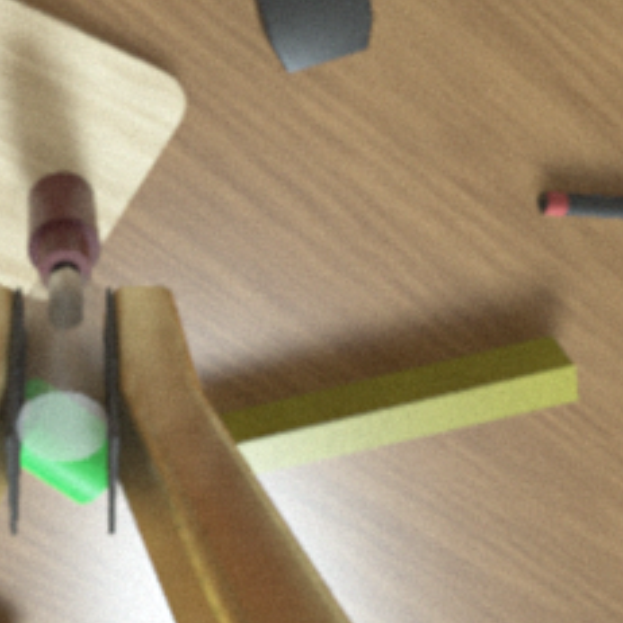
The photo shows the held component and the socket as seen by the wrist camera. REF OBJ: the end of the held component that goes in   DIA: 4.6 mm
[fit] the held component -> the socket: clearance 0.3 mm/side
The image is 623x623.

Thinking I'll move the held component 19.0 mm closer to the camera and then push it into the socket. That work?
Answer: No. That move goes the wrong way. Tilt the held component's rear end 2.4° right, pivoting on its tip. Move the held component 19.0 mm farther from the camera. Then push it straight in.
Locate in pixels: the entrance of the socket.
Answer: (65, 272)
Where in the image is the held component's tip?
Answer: (66, 274)
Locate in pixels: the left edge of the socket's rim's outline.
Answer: (49, 273)
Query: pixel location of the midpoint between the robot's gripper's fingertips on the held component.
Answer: (64, 334)
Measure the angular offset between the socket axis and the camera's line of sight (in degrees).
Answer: 35.5°
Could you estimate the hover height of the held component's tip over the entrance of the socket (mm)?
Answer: 27.0 mm
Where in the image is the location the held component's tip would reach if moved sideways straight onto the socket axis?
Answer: (70, 384)
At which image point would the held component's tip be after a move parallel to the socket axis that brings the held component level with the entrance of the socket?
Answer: (61, 174)
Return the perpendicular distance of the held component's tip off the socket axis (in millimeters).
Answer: 19.0 mm
